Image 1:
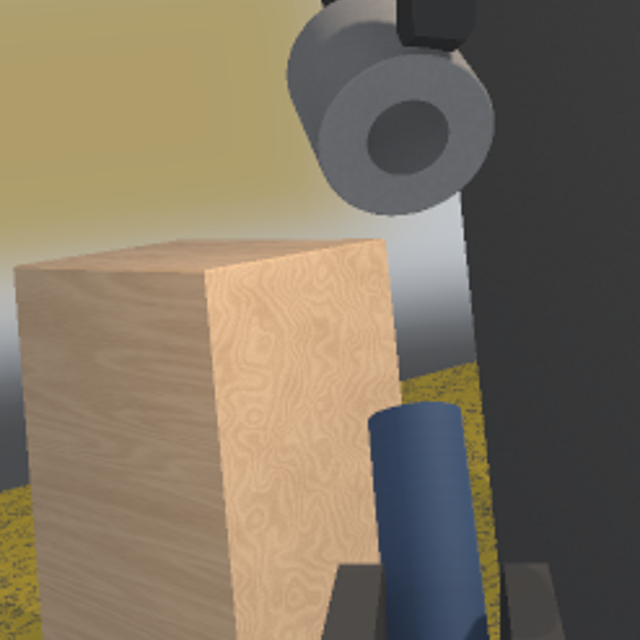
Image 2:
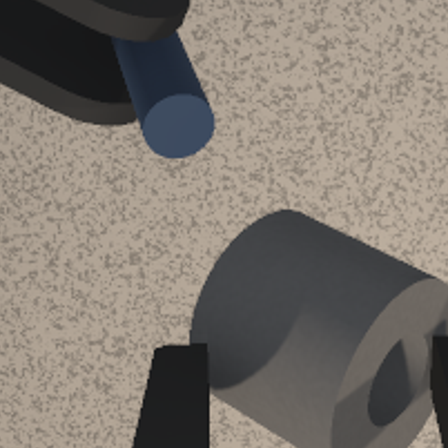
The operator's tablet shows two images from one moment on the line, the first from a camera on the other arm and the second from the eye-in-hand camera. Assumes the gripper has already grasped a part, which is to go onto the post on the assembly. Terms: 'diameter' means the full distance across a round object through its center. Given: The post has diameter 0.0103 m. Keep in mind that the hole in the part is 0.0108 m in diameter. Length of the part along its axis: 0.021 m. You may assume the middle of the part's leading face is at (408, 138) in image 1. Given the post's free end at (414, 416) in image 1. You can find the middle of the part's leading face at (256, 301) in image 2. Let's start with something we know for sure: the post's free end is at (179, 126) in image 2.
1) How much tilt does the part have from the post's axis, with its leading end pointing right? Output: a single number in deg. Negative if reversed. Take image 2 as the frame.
-32.5
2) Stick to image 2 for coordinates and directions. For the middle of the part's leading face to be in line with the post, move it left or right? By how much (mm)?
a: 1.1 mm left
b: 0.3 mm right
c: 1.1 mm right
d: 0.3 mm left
a
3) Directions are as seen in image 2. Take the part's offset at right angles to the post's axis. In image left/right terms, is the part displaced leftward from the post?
No
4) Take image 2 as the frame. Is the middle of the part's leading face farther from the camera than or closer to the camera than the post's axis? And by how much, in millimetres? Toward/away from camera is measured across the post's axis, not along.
farther, 4.4 mm
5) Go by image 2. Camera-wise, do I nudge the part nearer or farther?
nearer
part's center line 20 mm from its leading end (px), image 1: (369, 69)
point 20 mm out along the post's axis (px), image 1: (396, 246)
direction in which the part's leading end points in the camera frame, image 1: [0.29, 0.40, -0.87]
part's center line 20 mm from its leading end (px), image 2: (393, 376)
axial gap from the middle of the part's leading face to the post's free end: 35.9 mm
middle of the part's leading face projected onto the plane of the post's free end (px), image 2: (196, 148)
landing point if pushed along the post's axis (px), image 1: (440, 421)
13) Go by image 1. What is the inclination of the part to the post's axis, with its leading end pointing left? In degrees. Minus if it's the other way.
-12.1
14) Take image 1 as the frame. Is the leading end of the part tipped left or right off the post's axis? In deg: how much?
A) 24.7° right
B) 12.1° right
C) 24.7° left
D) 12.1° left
B
